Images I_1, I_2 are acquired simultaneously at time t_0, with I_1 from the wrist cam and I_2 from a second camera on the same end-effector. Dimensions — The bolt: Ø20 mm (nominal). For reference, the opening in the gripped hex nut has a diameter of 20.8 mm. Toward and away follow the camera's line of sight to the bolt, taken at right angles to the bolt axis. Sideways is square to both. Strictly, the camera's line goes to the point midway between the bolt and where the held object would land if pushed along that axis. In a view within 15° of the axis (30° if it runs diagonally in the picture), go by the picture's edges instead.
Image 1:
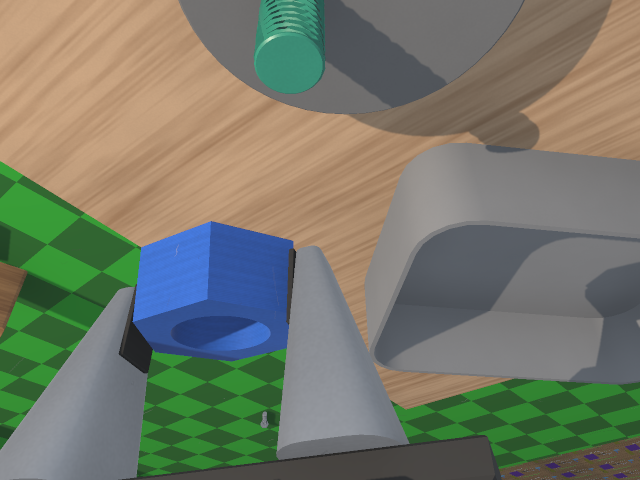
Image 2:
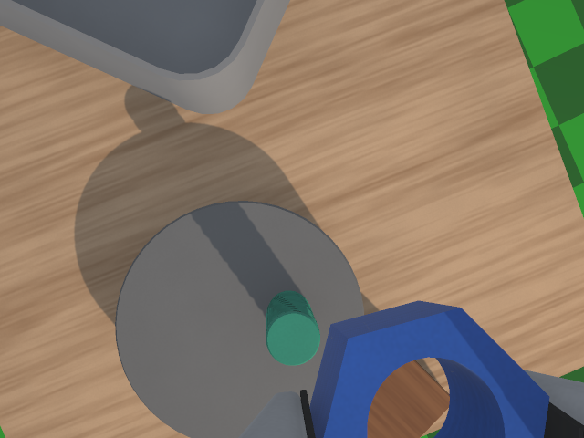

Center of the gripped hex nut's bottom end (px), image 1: x=223, y=263
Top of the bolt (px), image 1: x=289, y=65
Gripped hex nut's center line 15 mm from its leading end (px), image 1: x=221, y=325
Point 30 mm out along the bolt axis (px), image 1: x=285, y=138
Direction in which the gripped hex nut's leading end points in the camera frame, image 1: [-0.05, -0.87, 0.50]
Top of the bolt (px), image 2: x=293, y=339
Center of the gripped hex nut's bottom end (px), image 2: x=397, y=394
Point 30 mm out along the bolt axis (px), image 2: x=299, y=378
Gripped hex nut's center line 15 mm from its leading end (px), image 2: x=430, y=425
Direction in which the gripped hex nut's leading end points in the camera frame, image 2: [-0.05, 0.16, 0.99]
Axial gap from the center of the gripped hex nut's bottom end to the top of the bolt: 57 mm
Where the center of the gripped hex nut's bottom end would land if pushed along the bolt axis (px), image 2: x=341, y=312
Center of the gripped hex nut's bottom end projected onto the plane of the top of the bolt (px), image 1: x=243, y=106
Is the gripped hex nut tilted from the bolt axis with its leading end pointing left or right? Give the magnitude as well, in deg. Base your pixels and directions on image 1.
Left, 4°
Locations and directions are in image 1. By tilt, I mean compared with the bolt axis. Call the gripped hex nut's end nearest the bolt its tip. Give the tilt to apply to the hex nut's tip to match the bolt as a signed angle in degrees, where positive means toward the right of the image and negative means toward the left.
+4°
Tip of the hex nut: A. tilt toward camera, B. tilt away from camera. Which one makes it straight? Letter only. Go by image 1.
B
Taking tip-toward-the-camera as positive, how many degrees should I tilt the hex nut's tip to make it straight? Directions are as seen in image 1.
-9 degrees
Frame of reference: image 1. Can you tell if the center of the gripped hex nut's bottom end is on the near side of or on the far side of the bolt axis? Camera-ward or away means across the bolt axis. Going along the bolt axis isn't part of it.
Far side
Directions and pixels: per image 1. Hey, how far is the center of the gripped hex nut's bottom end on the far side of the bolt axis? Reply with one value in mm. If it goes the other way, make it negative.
15
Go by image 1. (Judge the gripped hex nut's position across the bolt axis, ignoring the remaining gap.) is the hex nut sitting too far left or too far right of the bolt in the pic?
too far left
